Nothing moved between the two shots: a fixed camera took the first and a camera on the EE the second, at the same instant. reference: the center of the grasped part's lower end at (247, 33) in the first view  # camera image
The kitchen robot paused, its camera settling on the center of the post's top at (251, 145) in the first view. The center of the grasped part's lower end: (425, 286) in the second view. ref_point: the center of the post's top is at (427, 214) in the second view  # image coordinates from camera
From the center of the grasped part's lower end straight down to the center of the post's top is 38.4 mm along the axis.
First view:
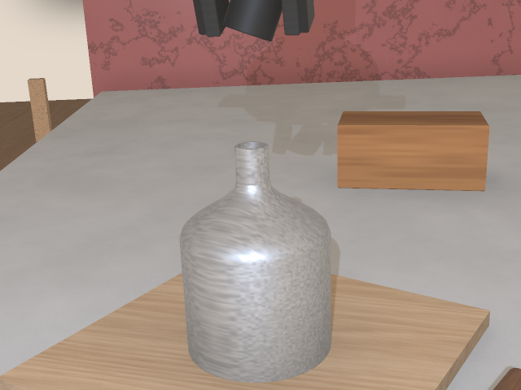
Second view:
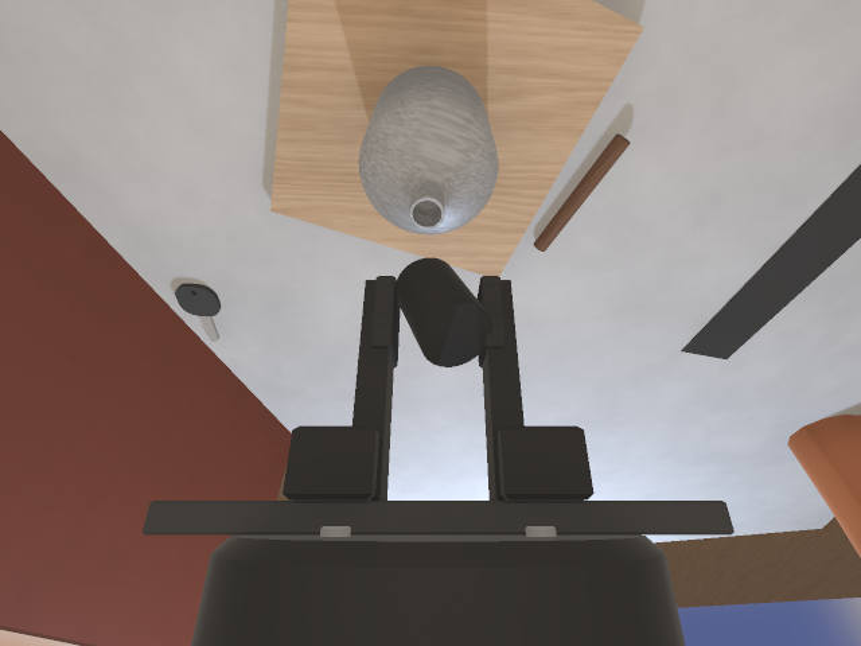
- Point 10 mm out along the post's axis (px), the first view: (250, 117)
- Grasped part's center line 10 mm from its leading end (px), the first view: (256, 4)
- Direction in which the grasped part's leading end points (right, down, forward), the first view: [-0.32, 0.92, 0.23]
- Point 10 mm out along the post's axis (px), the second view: (426, 229)
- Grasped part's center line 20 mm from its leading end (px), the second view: (451, 326)
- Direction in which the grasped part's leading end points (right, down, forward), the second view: [-0.32, -0.54, 0.78]
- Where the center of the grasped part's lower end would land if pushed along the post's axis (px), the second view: (428, 215)
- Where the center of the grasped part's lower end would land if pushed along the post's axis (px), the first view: (251, 145)

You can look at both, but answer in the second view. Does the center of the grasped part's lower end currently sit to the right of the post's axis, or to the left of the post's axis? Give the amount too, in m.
Right, 0.0004 m

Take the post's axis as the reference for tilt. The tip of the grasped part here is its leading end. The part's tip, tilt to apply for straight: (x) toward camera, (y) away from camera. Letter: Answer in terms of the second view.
x

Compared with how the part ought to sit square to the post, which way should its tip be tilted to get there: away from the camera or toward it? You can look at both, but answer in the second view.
Toward it

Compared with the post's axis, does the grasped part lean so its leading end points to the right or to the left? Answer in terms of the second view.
Left

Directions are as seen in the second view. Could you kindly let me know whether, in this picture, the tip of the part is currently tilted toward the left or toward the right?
The tip is tilted toward the left.

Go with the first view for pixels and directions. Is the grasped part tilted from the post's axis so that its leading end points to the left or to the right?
Left

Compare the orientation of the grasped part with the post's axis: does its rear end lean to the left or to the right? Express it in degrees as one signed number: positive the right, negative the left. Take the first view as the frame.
20.6

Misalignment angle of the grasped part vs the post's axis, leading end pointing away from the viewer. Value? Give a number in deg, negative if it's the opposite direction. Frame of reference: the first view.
-3.7

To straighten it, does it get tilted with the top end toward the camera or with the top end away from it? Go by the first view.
Top toward
